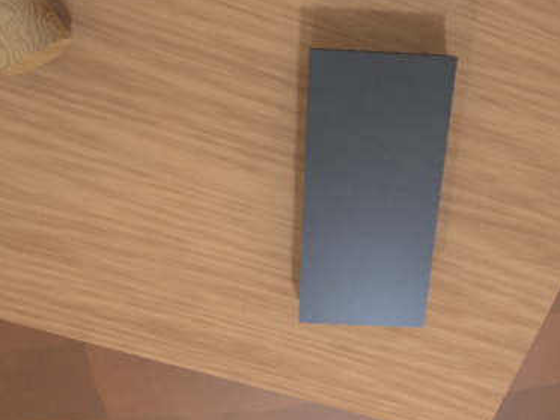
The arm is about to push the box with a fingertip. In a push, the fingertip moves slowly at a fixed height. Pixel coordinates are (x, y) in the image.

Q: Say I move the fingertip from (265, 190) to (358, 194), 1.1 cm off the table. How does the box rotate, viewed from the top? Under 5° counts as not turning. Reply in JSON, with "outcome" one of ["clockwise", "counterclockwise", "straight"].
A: {"outcome": "straight"}
